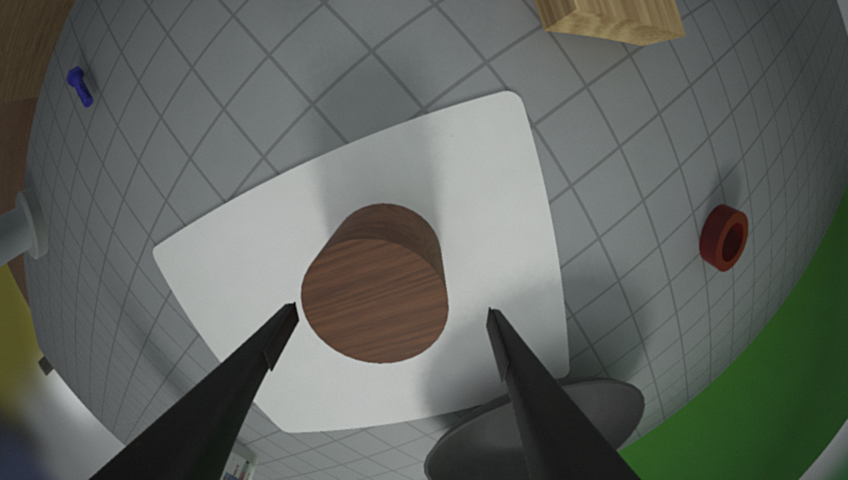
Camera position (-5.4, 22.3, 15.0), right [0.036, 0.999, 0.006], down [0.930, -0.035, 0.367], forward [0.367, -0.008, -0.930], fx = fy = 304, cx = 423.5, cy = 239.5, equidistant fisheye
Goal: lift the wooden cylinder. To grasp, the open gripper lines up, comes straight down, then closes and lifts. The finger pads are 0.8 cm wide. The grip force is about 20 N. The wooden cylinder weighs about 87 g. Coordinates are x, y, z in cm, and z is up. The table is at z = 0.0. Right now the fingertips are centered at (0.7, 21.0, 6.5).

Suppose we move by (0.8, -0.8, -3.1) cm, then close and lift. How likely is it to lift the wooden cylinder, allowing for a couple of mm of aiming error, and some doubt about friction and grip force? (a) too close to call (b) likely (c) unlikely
b
